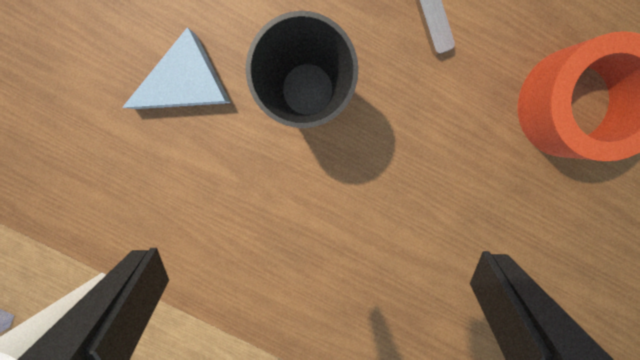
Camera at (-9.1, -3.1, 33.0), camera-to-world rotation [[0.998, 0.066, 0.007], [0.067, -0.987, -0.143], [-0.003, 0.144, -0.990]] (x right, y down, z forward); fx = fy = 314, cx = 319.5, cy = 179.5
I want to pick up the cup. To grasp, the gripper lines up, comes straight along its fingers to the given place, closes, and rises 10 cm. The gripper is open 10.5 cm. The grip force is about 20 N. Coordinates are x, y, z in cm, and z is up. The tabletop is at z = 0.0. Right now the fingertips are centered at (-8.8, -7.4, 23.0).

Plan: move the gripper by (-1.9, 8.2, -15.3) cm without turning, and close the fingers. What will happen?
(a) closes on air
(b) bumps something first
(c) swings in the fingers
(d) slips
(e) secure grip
e
